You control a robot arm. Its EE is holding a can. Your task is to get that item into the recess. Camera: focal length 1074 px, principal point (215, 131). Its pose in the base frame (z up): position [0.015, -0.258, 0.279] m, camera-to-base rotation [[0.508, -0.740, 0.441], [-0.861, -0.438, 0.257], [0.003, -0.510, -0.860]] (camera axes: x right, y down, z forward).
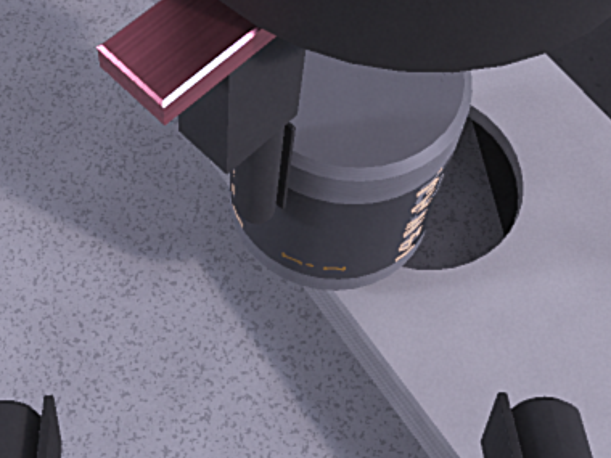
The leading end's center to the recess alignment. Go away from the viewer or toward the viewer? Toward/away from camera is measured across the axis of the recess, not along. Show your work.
Leading end at (328, 201), recess at (419, 174)
Gap along the axis ≈ 4.8 mm
Pushed straight in, it lands at (326, 209)
Its miss has a component of 58.7 px toward the viewer
Scale that way ≈ 3.31 px/mm
Offset = 58.7 / 3.31 = 17.7 mm
Answer: away

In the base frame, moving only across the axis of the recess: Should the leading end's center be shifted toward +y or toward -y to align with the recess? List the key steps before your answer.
Move to the right ≈ 20.8 mm, along [0.22, -0.98, 0.00]
Move away from the viewer ≈ 17.7 mm, along [0.98, 0.22, 0.00]
y: 20.8 × -0.98 + 17.7 × 0.22 = -16.5 mm
Answer: -y

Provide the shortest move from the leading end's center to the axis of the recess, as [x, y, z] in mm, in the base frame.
[21.8, -16.5, 0.0]

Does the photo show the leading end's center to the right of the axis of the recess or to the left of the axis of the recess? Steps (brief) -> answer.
Leading end at (328, 201), recess at (419, 174)
Gap along the axis ≈ 4.8 mm
Pushed straight in, it lands at (326, 209)
Its miss has a component of 79.6 px to the left
Scale that way ≈ 3.82 px/mm
Offset = 79.6 / 3.82 = 20.8 mm
Answer: left

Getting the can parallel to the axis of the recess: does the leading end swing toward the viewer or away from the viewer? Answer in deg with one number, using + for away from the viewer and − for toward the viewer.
0

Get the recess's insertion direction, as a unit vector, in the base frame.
[0.00, 0.00, -1.00]
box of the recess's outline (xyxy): [316, 88, 523, 269]
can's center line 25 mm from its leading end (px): (337, 153)
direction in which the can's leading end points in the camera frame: [0.01, 0.52, 0.86]
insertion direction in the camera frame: [0.00, 0.51, 0.86]
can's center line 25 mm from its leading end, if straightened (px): (338, 154)
